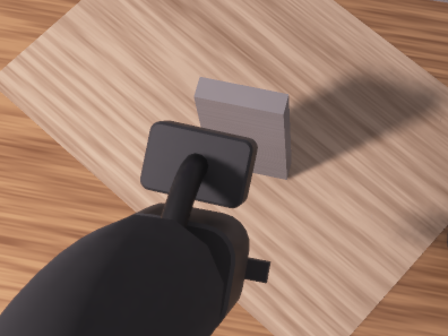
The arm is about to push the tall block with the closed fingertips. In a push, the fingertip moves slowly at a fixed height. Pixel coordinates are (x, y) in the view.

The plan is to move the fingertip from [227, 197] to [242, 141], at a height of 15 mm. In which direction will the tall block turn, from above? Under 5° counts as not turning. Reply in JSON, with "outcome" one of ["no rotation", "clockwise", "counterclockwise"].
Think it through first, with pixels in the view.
In the view, it goes mostly up.
The center of mass is at [246, 131]. Projected to the push's height, it's at [249, 155].
The push's line passes left of the center of mass.
Pushing up, left of the center of mass, turns it clockwise.
Answer: {"outcome": "clockwise"}
